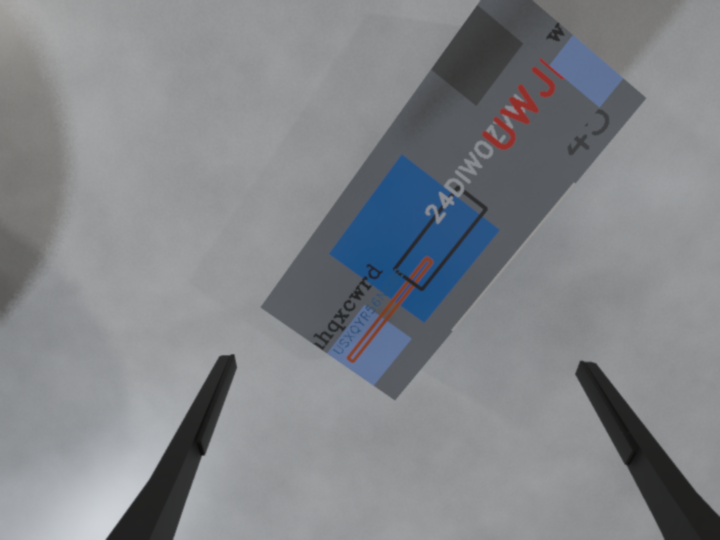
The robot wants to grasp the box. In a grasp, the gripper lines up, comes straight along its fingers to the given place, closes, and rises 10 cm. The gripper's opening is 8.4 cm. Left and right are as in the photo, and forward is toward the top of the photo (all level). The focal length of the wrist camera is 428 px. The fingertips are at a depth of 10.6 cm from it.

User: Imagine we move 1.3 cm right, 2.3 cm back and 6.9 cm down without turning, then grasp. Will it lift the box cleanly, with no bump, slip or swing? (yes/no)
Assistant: no

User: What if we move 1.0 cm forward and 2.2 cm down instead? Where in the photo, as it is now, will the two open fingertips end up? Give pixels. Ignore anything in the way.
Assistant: (256, 299) and (544, 303)
